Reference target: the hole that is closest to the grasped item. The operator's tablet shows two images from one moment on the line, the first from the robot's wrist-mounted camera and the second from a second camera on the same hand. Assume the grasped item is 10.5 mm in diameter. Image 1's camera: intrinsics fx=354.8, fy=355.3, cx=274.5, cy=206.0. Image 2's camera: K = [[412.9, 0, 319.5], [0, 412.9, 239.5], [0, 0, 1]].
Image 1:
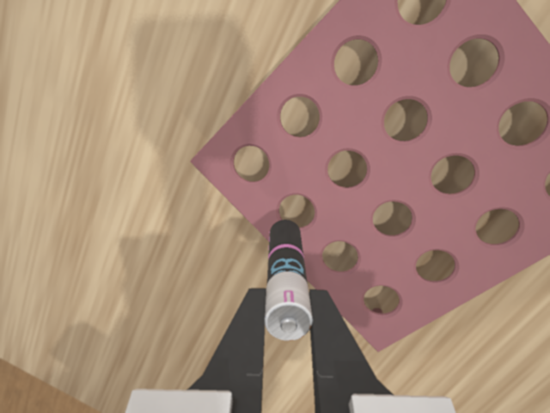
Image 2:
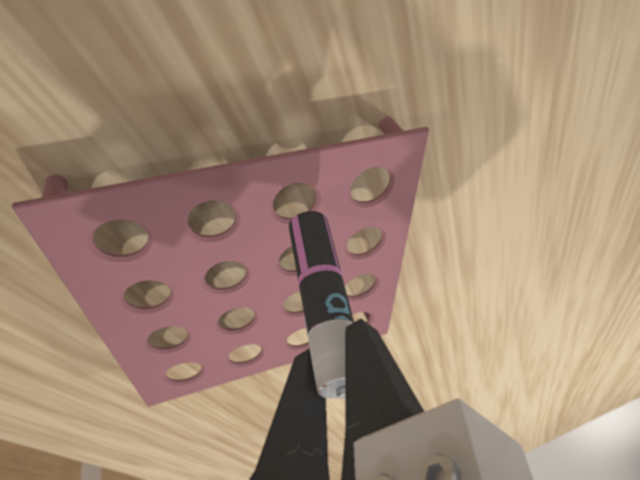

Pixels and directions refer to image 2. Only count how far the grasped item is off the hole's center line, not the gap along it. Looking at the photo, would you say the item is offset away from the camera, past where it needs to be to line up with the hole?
No

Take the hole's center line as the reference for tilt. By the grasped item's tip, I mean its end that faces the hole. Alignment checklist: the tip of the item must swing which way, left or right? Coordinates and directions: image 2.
left

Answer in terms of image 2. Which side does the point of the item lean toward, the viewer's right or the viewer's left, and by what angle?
The viewer's right, 10°

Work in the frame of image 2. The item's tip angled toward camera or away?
toward
